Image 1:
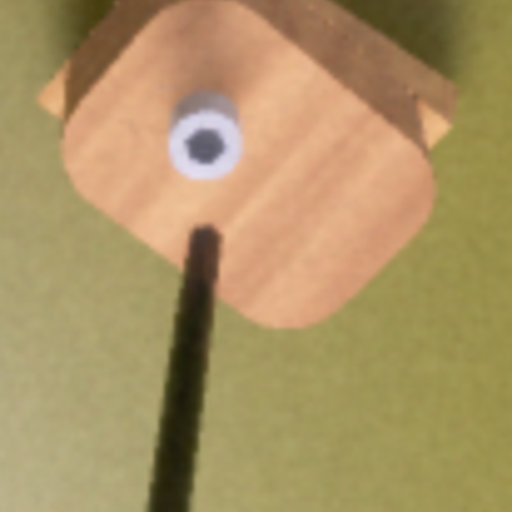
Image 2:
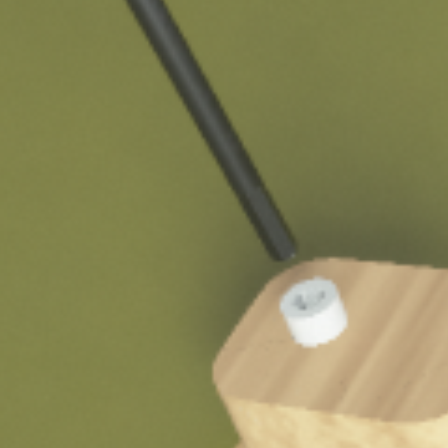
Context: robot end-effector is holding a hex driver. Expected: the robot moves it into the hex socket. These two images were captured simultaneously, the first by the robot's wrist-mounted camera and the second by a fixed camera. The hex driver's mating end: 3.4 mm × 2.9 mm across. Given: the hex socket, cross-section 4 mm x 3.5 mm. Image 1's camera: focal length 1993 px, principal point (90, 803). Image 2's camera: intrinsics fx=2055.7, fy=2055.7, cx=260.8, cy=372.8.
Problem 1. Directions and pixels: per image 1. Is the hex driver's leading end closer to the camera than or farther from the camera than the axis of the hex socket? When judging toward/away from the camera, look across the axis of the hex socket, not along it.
Farther

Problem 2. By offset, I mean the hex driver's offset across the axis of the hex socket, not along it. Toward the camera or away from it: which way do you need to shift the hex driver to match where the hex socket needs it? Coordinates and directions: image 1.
Toward

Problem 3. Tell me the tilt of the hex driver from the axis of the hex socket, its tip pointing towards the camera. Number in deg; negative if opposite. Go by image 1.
-2

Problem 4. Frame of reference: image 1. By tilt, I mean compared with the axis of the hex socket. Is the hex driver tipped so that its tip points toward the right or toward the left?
Its tip points toward the right.

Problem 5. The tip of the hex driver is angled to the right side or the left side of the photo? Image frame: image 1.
It is angled to the right side.

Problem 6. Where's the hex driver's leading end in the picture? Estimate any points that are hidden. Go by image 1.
(205, 239)

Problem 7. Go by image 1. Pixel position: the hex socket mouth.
(205, 146)

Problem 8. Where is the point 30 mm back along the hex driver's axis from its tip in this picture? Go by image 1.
(179, 425)

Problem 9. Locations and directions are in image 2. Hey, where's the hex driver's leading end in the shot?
(285, 252)

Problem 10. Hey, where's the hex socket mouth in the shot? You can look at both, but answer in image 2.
(308, 298)

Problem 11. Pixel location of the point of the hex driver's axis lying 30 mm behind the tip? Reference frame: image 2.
(165, 38)

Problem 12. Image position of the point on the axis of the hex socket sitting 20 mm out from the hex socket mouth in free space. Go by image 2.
(252, 162)

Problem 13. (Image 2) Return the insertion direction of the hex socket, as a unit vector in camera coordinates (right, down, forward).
[0.32, 0.71, 0.62]

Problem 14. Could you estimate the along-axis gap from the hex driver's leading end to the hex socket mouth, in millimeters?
10.0 mm

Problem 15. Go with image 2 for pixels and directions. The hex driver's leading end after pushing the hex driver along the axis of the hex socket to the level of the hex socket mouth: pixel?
(312, 319)

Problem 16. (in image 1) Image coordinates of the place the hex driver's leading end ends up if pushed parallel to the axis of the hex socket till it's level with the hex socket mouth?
(201, 184)

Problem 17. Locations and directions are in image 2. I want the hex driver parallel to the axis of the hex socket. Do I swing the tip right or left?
Left
